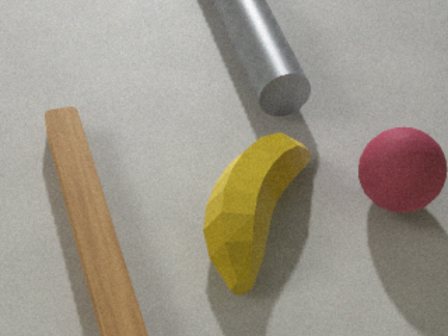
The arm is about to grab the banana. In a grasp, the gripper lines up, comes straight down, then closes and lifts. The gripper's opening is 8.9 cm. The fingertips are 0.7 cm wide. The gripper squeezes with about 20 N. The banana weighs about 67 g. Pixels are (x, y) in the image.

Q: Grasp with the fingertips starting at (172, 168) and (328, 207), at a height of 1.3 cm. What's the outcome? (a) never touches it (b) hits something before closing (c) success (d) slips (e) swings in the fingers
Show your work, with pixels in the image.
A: Way in: clear.
The fingers overlap it by 1.8 cm from their tips.
Width at the pads: 3.5 cm
Once gripped, the pads press on it about 10° from head-on.
Weight: about 67 g
Center of mass: (252, 196), 0.8 cm horizontally from the middle of where it's gripped
The pads can hold that.
Answer: c
